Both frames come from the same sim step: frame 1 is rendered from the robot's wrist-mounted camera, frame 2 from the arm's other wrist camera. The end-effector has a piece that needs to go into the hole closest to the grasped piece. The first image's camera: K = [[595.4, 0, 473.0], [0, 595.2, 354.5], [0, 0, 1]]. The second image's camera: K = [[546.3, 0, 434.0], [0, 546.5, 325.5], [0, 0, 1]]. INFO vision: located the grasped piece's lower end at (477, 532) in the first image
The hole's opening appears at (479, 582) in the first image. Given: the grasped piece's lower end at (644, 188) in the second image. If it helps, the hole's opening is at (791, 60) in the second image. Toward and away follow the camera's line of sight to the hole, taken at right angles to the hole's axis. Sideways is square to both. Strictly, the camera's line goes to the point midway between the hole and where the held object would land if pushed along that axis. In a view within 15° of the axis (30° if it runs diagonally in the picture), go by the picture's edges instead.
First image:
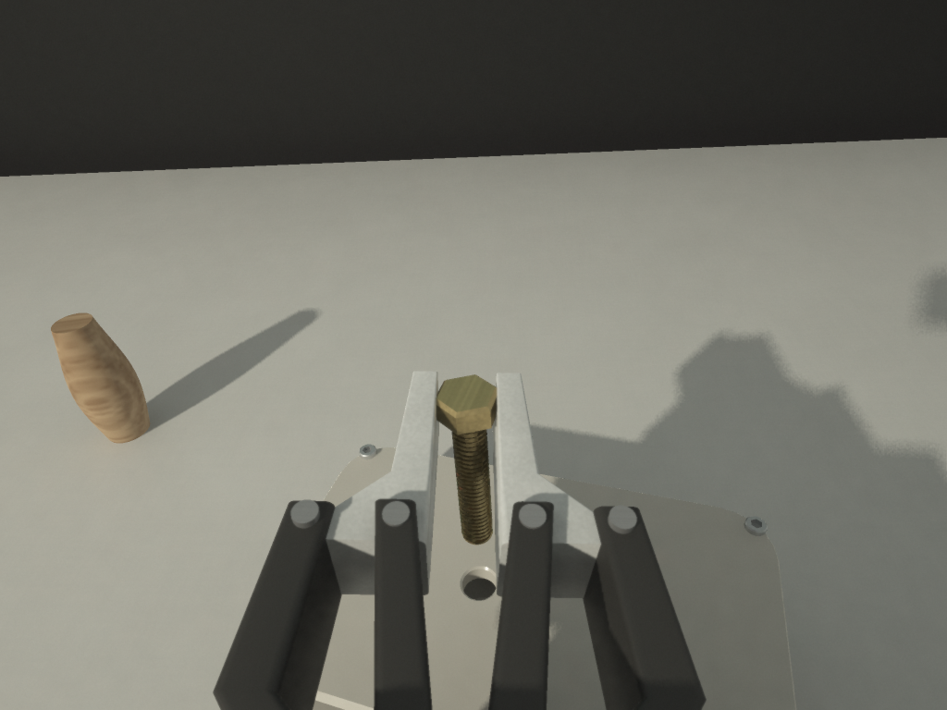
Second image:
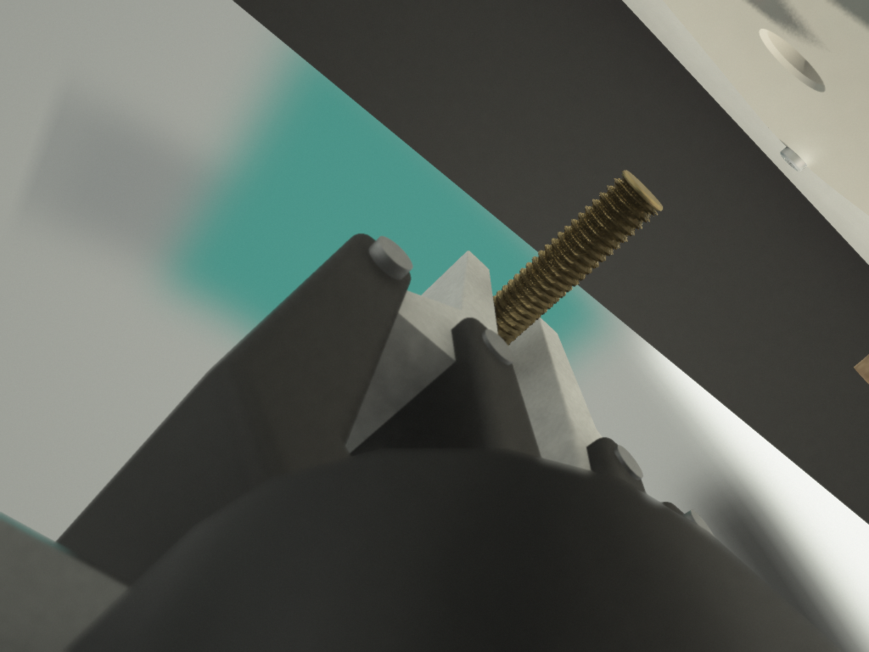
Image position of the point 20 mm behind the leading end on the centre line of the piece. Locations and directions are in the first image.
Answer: (473, 478)
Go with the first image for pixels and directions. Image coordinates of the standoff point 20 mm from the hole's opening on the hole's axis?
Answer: (475, 537)
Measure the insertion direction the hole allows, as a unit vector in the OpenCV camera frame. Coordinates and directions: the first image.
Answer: [0.05, 0.81, 0.59]
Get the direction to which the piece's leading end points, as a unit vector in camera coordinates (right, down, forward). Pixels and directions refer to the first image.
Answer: [0.05, 0.81, 0.59]
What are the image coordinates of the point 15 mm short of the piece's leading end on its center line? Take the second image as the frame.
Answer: (565, 261)
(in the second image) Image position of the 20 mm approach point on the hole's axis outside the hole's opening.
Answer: (655, 184)
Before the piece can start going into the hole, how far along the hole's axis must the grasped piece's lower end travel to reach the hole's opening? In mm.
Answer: 21.3 mm
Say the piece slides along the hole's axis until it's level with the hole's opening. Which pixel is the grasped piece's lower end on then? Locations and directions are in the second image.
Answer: (787, 57)
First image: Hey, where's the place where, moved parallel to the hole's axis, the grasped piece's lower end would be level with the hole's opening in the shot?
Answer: (481, 581)
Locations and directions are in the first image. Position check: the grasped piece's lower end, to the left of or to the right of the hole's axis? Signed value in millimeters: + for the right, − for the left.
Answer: 0.6
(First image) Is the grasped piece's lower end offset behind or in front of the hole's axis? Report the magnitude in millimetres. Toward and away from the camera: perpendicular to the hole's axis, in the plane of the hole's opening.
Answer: 0.4 mm behind
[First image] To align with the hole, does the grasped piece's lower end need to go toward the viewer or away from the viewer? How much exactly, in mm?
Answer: 0.4 mm toward
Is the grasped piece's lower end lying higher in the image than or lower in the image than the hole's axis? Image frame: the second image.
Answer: higher
